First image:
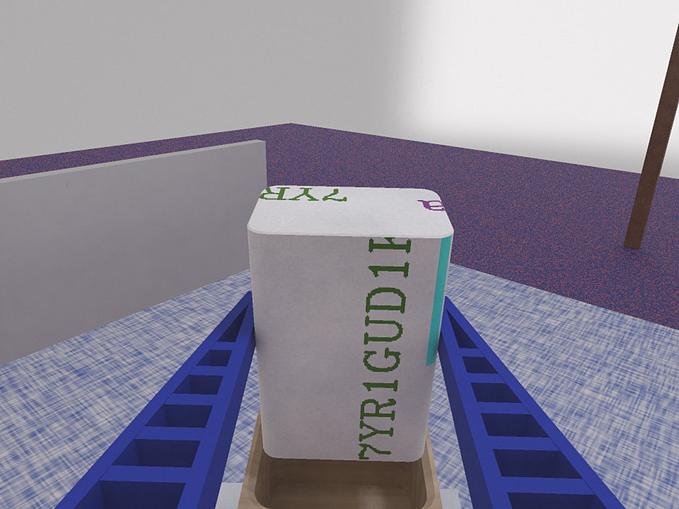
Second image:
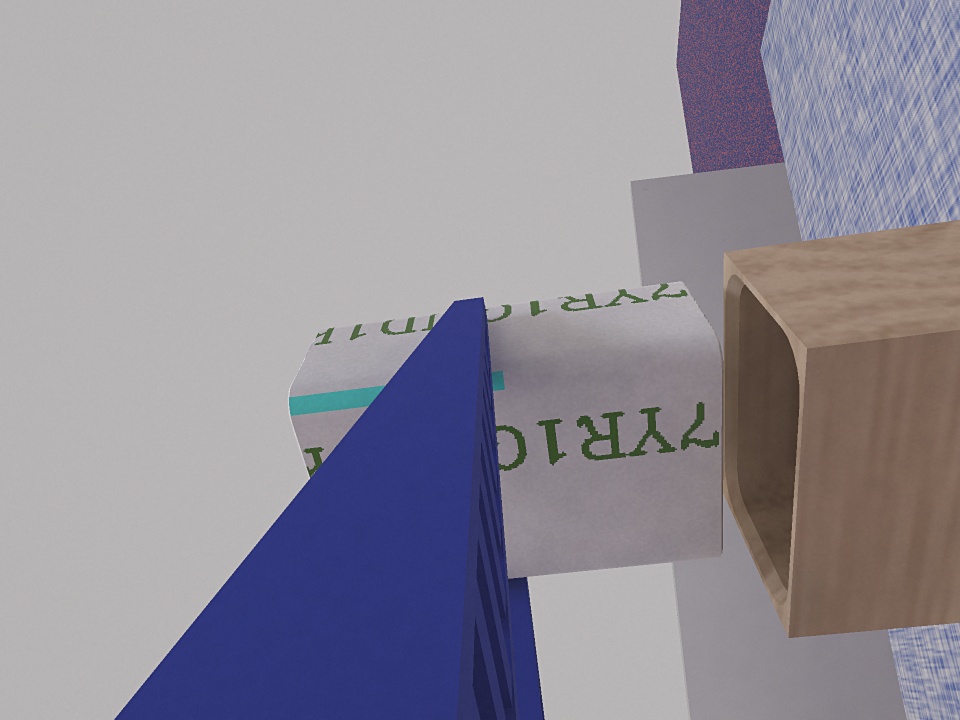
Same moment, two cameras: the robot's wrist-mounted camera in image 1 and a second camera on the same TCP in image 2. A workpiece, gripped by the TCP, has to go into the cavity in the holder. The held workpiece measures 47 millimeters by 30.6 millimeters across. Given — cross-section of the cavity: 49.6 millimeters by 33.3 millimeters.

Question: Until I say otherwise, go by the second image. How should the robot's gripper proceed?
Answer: Shift the workpiece 4.7 mm toward the bottom of the picture and 5.9 mm nearer to the camera. Then guide it straight in.
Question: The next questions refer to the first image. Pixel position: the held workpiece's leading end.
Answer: [343, 420]
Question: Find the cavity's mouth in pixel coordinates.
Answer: [341, 457]
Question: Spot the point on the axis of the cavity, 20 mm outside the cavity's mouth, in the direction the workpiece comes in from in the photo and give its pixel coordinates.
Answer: [342, 408]
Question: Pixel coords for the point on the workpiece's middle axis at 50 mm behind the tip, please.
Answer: [348, 282]
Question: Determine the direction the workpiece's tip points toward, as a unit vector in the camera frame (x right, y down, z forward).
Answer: [-0.02, 0.89, 0.46]
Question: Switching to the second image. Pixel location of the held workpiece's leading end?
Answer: [700, 418]
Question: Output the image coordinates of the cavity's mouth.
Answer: [754, 437]
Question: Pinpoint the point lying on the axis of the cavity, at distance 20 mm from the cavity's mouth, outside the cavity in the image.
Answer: [642, 450]
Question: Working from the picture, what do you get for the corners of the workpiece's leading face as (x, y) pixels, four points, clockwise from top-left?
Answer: [679, 273], [724, 343], [723, 569], [684, 469]
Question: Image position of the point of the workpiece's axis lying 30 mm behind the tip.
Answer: [542, 436]
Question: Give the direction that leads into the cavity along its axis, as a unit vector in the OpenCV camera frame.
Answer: [0.99, -0.13, -0.09]
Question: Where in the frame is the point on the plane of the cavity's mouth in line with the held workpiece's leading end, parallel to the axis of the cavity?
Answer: [742, 413]
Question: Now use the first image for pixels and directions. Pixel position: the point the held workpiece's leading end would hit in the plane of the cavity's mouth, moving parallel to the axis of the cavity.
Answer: [343, 437]
